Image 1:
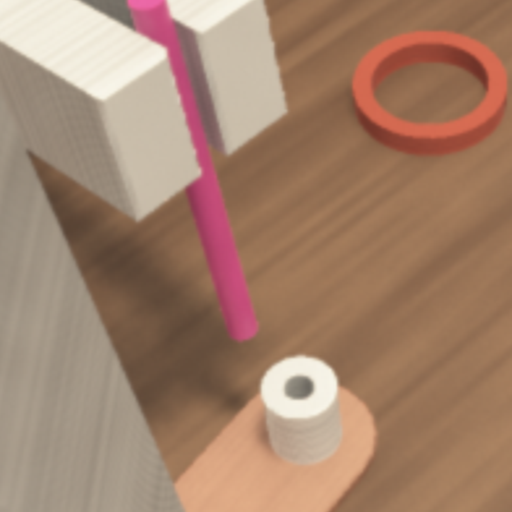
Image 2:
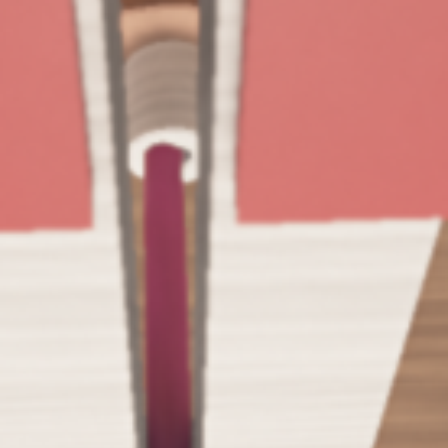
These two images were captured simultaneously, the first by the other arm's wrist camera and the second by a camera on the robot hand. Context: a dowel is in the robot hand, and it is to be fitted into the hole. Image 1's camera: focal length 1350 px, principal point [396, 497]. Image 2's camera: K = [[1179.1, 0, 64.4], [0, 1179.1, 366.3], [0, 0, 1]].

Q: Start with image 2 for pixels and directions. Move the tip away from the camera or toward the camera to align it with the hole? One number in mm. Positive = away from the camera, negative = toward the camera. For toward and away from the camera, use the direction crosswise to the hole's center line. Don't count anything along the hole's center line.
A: 11.5
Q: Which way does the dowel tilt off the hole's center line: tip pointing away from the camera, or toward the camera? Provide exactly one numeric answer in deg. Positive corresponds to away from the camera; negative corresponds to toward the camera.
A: 6.9
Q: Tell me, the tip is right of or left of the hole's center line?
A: Left
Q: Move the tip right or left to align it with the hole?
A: Right
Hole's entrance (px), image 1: [298, 385]
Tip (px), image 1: [242, 329]
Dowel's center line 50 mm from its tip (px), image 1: [171, 84]
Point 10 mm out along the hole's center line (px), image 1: [293, 350]
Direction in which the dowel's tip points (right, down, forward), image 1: [0.11, 0.59, 0.80]
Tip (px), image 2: [162, 155]
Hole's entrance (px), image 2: [172, 158]
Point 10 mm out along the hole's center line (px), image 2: [173, 221]
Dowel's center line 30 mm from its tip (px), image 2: [167, 358]
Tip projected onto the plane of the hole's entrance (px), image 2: [162, 109]
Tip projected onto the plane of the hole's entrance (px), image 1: [247, 354]
